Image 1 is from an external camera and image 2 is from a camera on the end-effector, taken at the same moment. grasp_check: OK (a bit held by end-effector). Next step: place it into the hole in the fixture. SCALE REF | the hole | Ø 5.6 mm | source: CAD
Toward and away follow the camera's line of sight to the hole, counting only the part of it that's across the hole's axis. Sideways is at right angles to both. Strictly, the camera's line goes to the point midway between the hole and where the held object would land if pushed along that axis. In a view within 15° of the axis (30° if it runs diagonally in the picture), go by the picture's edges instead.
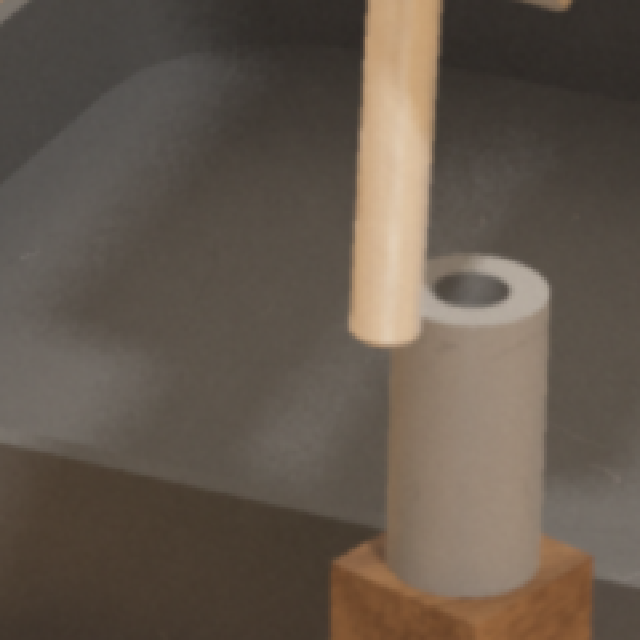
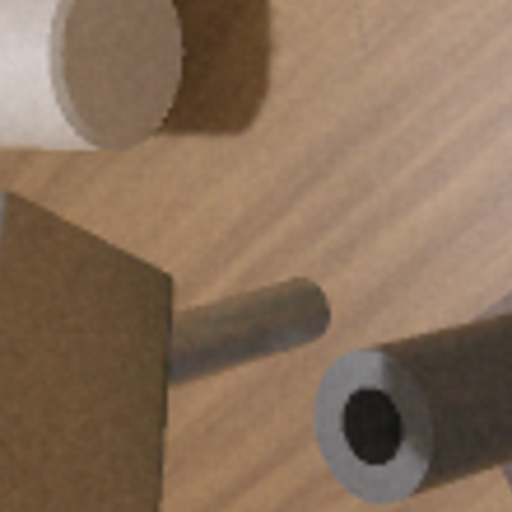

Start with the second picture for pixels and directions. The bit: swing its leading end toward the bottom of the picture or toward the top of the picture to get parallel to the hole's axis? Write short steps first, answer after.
Leading end at (307, 309)
10 mm back along its center line: (225, 334)
If it were straight, that would be at (221, 327)
The difference has a component of 8.0 px toward the bottom of the picture
At about 14.34 px/mm, that's 8.0 / 14.34 = 0.6 mm
Its back end leans asin(0.6 / 10) = 3° that way, so its leading end points toward the top of the picture
Final answer: Down
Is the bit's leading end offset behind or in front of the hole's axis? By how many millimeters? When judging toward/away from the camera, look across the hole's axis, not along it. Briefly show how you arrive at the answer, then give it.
The second picture: leading end at (307, 309), hole at (372, 426)
The first picture: leading end at (384, 335), hole at (470, 289)
Let g be the gap along the axis, d the offset away from the second picture's camera, and s the offset downward in the second picture
s ≈ -9.3 mm
In the second picture it looks 2.4 mm out along the axis: 0.63 g + 0.78 d + 0.04 s = 2.4
In the first picture it looks -3.3 mm out along the axis: 0.89 g - 0.37 d + 0.25 s = -3.3
Solving: g = 0.3 mm, d = 3.3 mm
Final answer: 3.3 mm behind
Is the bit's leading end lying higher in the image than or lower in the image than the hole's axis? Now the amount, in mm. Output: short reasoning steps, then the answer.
Leading end at (307, 309), hole at (372, 426)
Gap along the axis ≈ 0.3 mm
Pushed straight in, it lands at (309, 308)
Its miss has a component of 129.1 px toward the top of the picture
Scale that way ≈ 13.93 px/mm
Offset = 129.1 / 13.93 = 9.3 mm
Final answer: 9.3 mm higher
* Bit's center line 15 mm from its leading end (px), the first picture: (396, 134)
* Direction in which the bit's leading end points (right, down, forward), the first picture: [-0.05, 0.94, 0.33]
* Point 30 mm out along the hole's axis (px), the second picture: (86, 509)
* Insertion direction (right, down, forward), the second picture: [0.64, 0.08, 0.77]
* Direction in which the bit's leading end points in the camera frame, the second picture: [0.60, 0.04, 0.80]
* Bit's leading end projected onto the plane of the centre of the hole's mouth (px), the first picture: (384, 339)
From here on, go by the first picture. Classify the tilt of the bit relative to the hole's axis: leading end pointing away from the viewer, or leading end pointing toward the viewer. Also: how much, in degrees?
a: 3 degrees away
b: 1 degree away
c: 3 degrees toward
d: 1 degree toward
c
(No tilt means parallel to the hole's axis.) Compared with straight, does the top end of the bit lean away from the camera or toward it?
away
